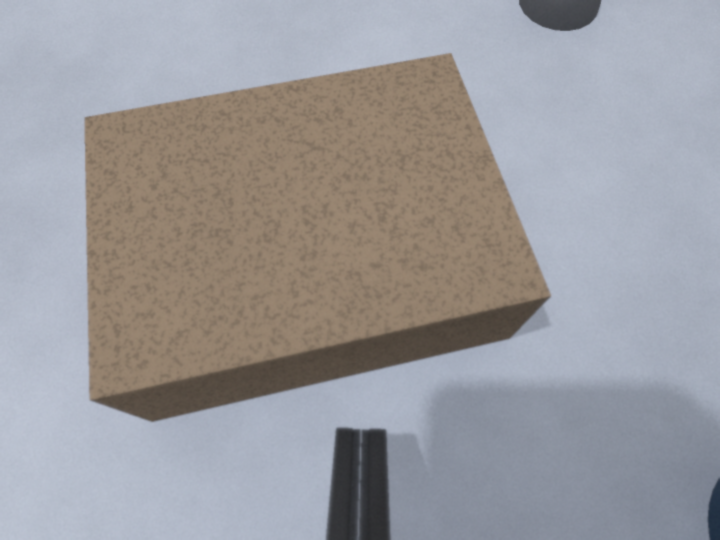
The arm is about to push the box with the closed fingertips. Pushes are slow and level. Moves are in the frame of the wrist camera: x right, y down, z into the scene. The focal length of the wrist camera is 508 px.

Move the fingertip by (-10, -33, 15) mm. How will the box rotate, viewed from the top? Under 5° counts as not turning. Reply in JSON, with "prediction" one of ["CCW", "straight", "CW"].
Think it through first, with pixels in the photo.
The push goes from (360, 444) to (321, 295).
In the photo, it goes mostly up.
The center of mass is at (305, 232). Projected to the push's height, it's at (301, 214).
The push's line passes through the center of mass.
Pushing up, through the center of mass, slides it with almost no turn.
Answer: {"prediction": "straight"}

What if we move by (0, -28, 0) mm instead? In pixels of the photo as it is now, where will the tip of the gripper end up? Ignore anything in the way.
(360, 321)
